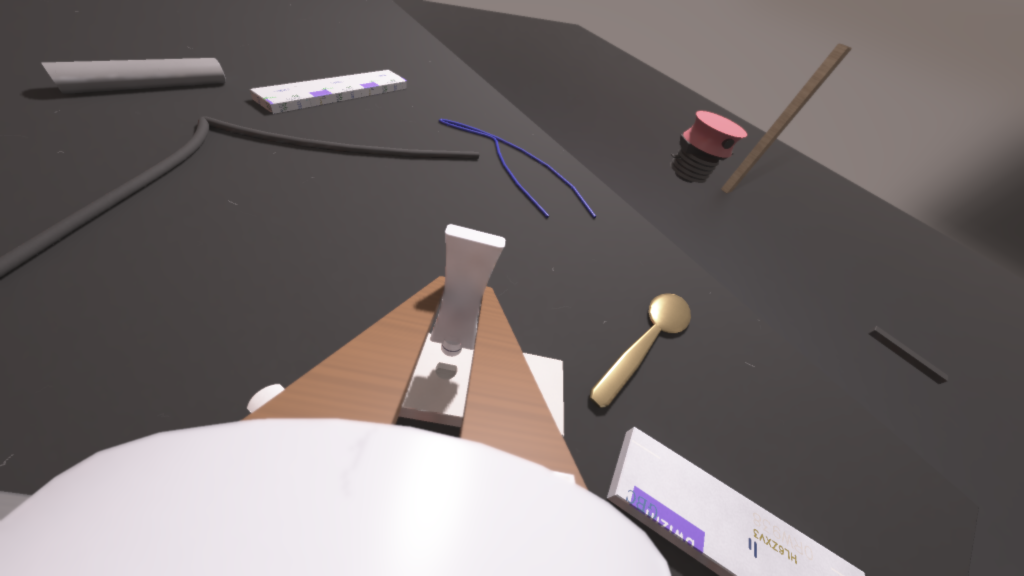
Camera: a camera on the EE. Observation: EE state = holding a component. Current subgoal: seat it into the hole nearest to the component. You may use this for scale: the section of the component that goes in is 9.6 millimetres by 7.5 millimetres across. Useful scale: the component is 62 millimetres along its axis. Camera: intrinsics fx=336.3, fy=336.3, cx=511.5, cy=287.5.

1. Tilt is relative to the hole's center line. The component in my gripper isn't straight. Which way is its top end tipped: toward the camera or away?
Away from the camera.
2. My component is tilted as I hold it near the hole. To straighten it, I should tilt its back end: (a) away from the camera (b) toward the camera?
b
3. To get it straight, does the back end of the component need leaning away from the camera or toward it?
Toward the camera
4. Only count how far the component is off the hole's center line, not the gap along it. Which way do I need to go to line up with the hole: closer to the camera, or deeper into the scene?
Closer to the camera.
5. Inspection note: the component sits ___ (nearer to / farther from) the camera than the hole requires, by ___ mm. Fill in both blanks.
Farther from, 6 mm
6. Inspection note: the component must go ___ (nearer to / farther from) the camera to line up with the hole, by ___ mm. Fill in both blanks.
Nearer to, 6 mm
